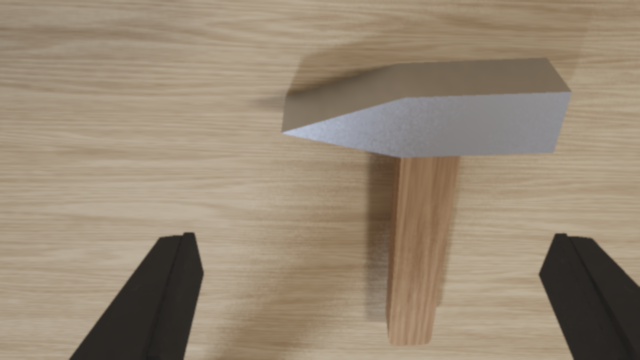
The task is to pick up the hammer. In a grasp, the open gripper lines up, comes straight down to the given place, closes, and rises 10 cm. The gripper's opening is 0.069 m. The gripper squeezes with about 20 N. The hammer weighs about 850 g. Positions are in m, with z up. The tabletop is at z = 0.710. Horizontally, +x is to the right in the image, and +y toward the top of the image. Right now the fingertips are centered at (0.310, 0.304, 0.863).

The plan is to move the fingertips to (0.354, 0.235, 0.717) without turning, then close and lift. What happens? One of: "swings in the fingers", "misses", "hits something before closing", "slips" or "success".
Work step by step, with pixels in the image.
Open fingertips: (361, 129) and (498, 129)
Their height above the table: 0.007 m
Way in: a finger hits the hammer at (516, 148).
Answer: hits something before closing

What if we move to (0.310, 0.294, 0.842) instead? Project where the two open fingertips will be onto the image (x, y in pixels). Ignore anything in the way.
(222, 215) and (505, 216)

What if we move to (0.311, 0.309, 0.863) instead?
(200, 233) and (557, 233)

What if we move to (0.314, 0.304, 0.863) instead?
(218, 252) and (564, 253)

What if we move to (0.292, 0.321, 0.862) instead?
(87, 181) and (469, 182)

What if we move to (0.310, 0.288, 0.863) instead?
(210, 300) and (525, 301)

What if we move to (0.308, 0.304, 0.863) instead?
(193, 252) and (538, 253)

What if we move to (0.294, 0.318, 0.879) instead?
(69, 263) and (505, 264)
